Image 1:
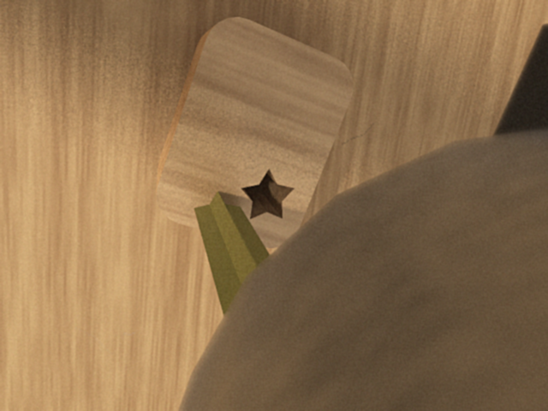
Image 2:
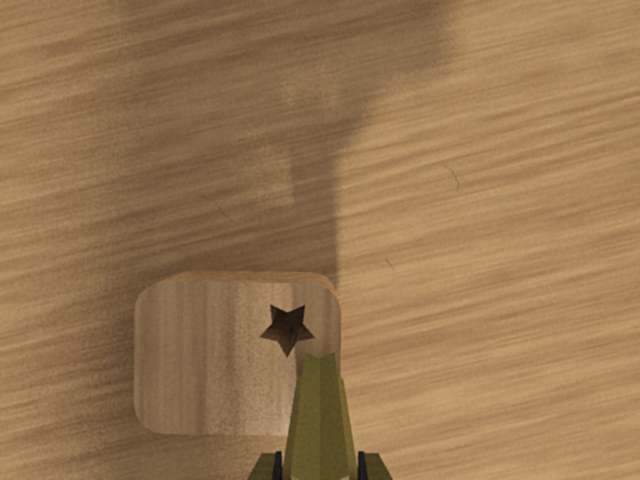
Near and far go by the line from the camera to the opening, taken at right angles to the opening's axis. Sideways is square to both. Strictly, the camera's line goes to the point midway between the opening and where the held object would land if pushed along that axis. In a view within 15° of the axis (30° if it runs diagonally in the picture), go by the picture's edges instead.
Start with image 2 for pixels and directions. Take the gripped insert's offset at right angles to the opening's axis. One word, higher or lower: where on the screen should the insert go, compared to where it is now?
higher
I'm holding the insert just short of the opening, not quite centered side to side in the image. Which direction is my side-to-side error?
Rightward.
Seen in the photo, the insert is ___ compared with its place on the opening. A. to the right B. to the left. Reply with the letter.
A
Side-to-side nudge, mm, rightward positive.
-12 mm
